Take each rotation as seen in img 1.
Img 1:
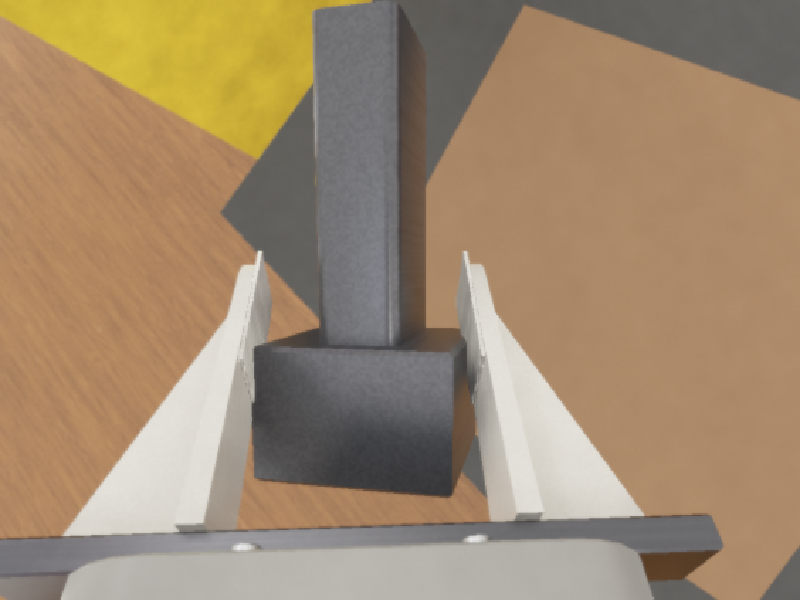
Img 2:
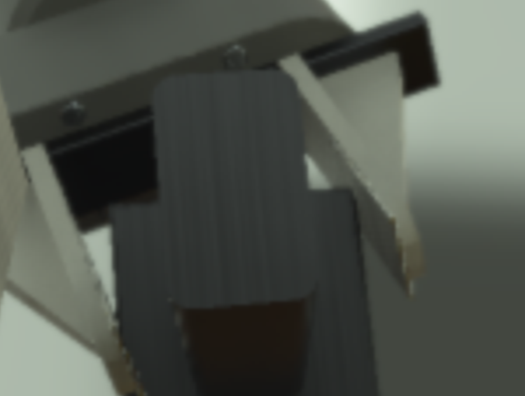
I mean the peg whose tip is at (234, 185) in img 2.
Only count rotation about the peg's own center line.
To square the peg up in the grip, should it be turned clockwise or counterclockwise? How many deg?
clockwise, 17°
